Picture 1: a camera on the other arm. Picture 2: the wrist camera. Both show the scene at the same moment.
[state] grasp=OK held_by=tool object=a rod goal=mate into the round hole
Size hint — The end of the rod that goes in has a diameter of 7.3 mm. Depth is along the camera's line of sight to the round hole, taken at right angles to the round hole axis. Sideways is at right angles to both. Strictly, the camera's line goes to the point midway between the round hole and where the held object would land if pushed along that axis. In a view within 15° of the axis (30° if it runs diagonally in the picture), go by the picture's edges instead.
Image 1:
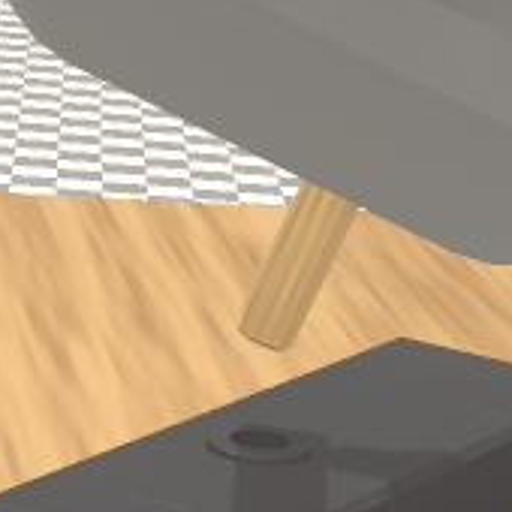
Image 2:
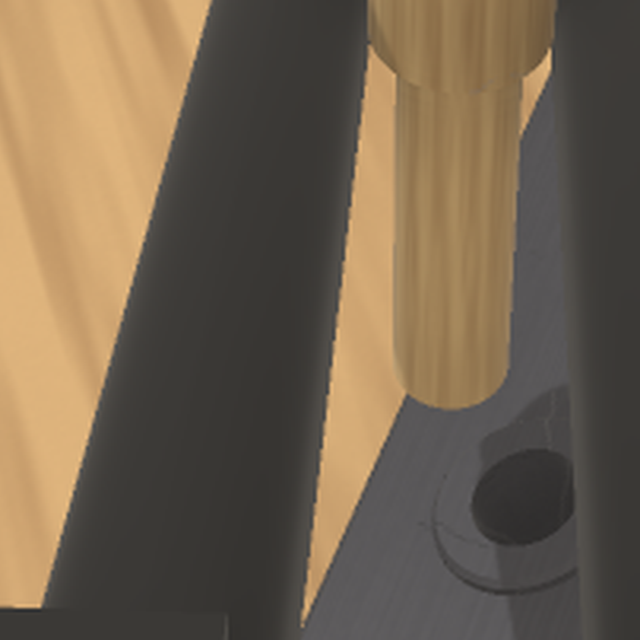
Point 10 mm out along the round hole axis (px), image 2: (479, 398)
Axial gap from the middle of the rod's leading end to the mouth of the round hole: 12 mm
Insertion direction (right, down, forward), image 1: [-0.07, 0.93, 0.37]
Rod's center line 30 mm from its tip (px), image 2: (461, 18)
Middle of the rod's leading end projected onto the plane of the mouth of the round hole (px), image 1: (251, 435)
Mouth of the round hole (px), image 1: (260, 439)
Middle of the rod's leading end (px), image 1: (261, 337)

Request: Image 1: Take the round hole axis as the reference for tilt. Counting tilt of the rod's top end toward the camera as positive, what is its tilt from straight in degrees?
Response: 4°
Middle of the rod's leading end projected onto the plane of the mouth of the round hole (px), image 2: (507, 486)

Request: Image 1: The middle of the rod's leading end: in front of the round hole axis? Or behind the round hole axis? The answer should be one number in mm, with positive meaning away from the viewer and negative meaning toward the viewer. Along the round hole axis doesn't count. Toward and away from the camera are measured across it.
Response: 1

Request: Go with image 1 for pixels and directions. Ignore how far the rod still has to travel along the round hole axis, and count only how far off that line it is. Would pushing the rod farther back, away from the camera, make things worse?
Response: Yes
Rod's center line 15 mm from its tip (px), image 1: (316, 224)
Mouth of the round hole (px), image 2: (525, 496)
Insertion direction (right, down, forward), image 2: [0.30, 0.78, 0.55]
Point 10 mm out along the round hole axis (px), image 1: (269, 357)

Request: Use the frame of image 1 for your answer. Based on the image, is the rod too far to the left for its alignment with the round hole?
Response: Yes

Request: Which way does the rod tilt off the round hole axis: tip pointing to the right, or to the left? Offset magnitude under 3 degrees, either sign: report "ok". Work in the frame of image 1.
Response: Left

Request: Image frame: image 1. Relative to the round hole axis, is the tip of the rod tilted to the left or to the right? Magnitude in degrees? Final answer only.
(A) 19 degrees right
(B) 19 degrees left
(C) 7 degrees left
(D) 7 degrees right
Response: B
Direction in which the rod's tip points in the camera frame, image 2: [-0.03, 0.80, 0.60]
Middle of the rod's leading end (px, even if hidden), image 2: (450, 368)

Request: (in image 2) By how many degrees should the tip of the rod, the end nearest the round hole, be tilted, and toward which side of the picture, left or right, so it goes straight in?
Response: 17° to the right

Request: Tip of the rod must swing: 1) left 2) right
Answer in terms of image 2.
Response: 2
